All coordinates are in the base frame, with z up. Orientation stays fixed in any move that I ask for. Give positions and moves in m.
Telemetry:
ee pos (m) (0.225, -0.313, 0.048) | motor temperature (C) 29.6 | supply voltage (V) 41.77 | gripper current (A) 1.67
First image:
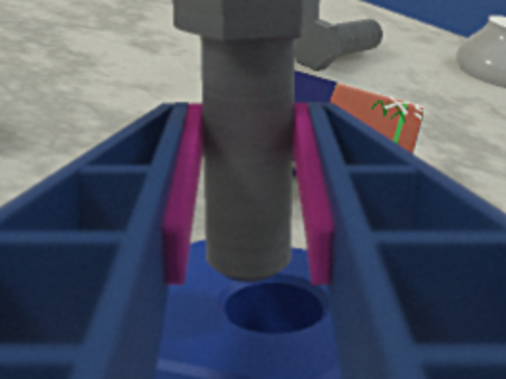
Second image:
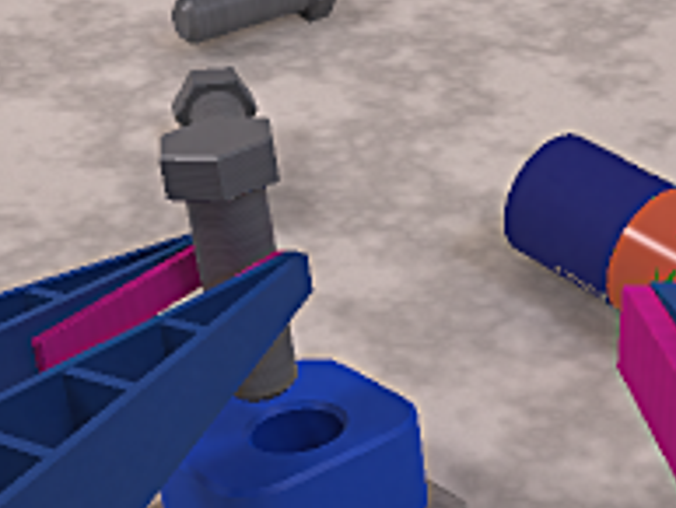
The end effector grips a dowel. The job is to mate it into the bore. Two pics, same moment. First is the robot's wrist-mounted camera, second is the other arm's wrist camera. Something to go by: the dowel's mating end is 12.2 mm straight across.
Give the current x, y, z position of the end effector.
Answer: (0.225, -0.313, 0.048)
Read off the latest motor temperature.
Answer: 29.6 C
